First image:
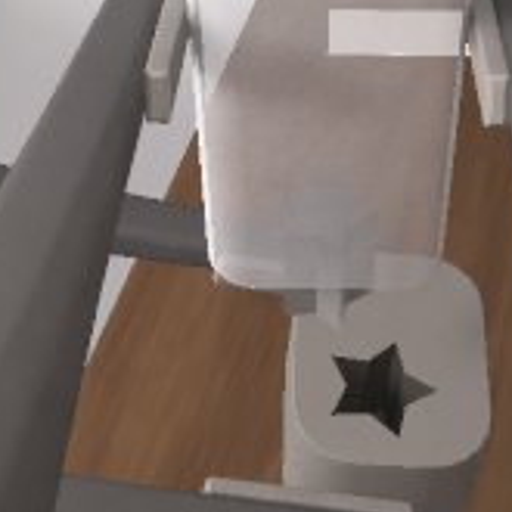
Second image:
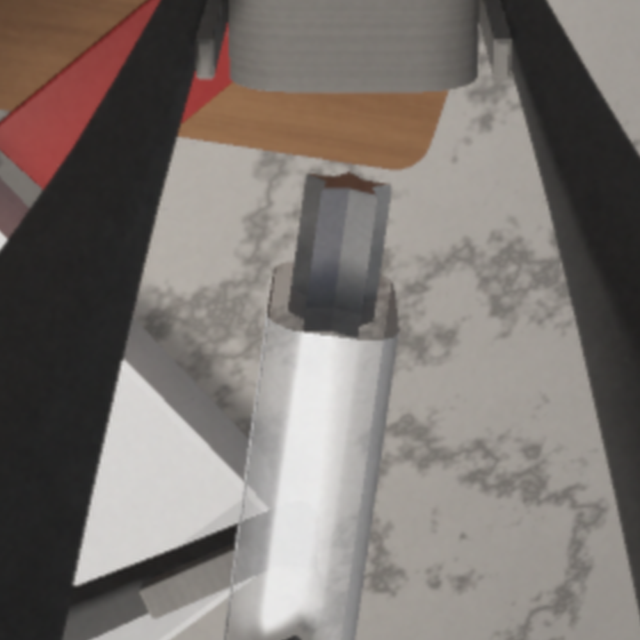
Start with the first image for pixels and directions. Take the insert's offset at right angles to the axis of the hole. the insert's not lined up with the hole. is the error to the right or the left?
to the left
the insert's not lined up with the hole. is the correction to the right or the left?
to the right
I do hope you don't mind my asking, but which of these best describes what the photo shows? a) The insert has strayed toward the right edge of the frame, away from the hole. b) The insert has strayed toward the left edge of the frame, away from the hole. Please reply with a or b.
b
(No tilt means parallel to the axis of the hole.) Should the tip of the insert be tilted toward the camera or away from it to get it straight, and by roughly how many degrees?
Toward the camera, 8°
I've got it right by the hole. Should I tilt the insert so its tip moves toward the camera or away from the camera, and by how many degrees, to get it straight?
Tip toward the camera, 8°
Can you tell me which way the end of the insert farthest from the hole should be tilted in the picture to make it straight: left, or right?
Right
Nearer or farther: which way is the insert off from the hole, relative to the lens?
Farther
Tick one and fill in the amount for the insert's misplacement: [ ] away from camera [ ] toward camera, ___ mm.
Away from camera, 3 mm
